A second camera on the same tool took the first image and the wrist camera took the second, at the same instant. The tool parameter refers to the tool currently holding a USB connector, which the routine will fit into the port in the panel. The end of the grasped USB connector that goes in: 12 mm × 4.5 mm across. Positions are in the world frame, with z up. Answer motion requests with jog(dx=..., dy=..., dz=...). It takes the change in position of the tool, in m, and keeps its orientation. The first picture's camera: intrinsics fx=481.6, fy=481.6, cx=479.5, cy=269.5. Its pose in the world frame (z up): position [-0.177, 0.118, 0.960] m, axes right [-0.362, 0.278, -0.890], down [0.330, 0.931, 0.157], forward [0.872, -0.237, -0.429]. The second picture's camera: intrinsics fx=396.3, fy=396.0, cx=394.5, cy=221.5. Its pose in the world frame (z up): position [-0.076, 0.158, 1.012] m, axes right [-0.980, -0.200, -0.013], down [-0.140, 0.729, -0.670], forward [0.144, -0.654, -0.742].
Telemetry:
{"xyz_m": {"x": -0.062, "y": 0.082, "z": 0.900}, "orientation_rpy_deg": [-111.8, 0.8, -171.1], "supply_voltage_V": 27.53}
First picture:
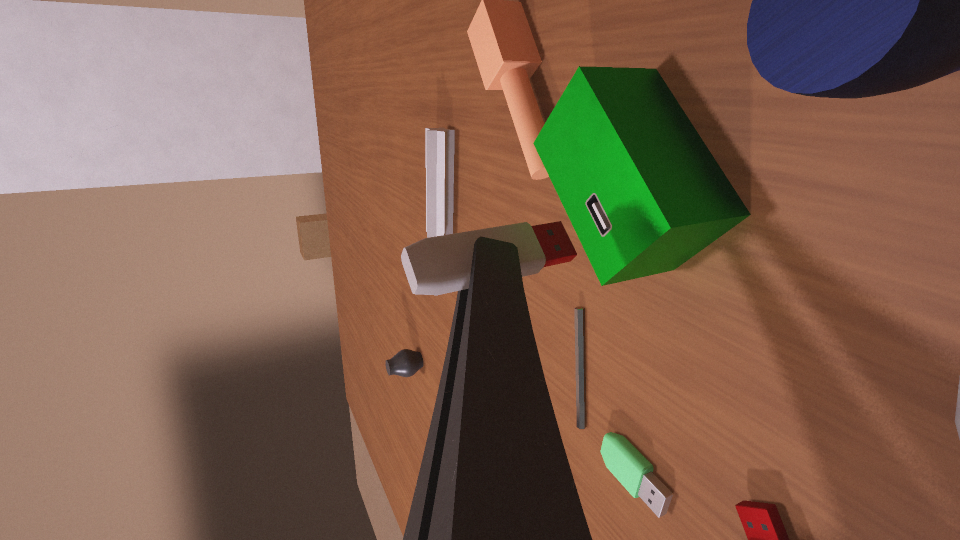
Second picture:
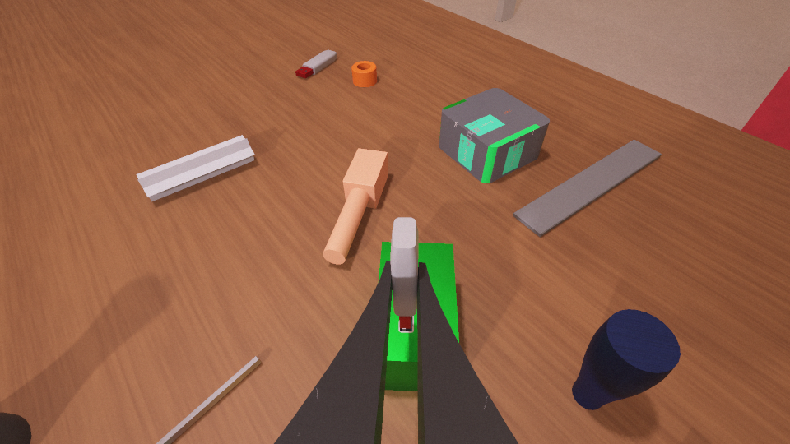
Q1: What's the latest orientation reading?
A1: [-111.8, 0.8, -171.1]
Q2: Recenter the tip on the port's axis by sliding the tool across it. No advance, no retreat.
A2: jog(dx=0.001, dy=-0.007, dz=0.000)
